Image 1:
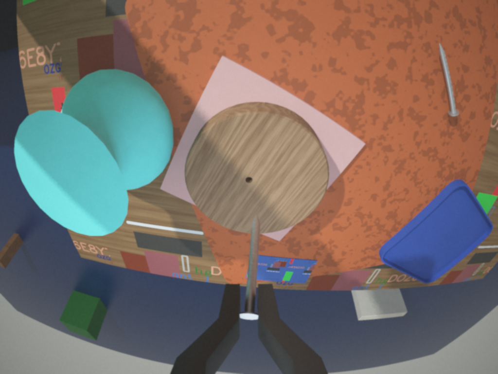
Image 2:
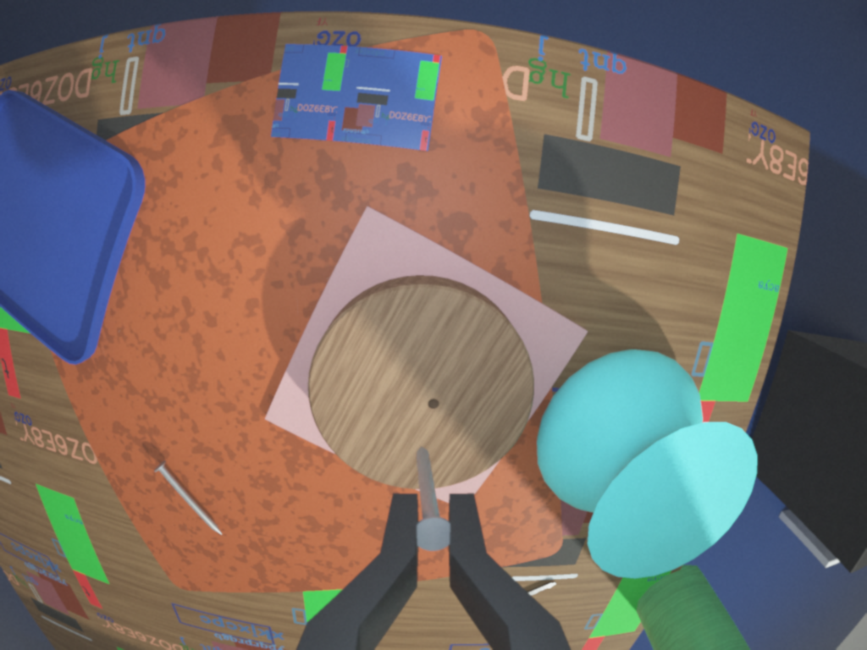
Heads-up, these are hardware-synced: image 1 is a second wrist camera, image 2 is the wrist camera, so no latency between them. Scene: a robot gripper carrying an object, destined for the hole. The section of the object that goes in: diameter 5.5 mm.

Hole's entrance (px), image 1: [249, 179]
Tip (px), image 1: [256, 214]
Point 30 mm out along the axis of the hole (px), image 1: [247, 203]
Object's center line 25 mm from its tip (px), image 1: [254, 246]
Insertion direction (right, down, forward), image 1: [0.04, -0.58, 0.82]
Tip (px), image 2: [421, 447]
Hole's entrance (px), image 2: [433, 403]
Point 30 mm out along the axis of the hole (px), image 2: [435, 432]
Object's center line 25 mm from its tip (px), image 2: [424, 471]
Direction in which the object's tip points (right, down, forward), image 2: [-0.08, -0.11, 0.99]
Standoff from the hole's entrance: 42.2 mm
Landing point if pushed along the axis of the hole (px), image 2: [420, 403]
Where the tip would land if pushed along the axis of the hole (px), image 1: [257, 180]

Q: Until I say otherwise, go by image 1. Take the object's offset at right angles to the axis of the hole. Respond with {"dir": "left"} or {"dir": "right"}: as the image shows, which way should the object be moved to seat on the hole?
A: {"dir": "left"}

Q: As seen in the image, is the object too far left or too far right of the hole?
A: Too far right

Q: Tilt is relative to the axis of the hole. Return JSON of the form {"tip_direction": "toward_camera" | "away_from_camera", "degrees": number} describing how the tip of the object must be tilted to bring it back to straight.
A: {"tip_direction": "away_from_camera", "degrees": 10.2}

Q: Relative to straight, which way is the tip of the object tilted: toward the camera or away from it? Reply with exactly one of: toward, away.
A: toward

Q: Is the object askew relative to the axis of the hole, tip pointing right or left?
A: Right

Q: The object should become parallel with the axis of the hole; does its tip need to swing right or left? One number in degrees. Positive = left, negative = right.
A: +2.0
